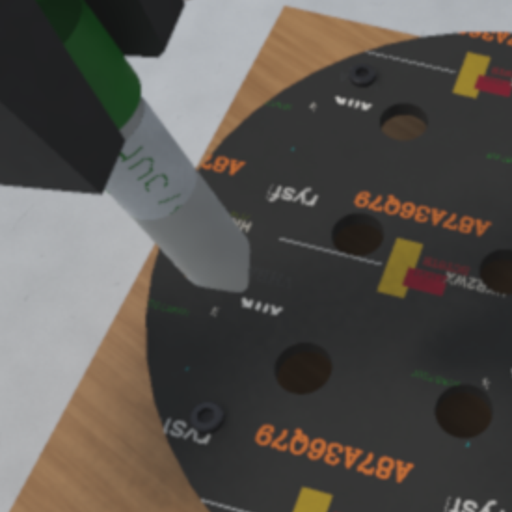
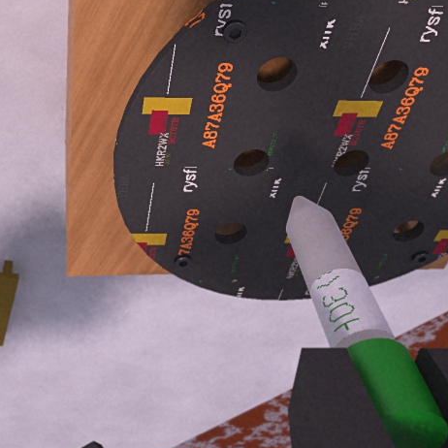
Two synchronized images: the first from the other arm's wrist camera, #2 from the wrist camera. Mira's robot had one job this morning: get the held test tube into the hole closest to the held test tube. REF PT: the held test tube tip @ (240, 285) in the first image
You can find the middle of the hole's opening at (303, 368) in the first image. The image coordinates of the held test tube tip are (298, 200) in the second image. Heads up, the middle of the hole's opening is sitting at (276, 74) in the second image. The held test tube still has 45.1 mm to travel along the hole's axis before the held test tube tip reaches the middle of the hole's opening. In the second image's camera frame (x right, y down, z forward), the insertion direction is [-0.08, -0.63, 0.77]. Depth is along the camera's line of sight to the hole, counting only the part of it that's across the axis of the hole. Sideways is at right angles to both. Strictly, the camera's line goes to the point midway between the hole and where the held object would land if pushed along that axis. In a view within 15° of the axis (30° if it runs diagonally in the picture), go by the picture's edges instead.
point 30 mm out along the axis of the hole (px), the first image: (278, 286)
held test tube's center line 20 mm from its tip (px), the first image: (175, 207)
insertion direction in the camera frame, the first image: [-0.04, 0.50, 0.87]
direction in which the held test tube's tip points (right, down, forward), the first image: [0.14, 0.45, 0.88]
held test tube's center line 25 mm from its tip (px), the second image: (339, 291)
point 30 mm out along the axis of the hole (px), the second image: (315, 149)
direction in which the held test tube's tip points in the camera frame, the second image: [0.00, -0.49, 0.87]
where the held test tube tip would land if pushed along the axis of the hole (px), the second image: (244, 75)
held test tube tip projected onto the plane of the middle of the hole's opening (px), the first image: (288, 410)
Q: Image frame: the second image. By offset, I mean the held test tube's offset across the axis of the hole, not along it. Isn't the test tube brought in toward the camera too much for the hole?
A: Yes
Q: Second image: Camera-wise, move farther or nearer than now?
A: Farther
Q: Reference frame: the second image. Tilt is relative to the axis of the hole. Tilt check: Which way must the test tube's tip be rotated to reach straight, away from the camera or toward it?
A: The tip must be rotated 11° toward the camera.
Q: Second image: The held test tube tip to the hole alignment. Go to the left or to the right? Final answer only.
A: right
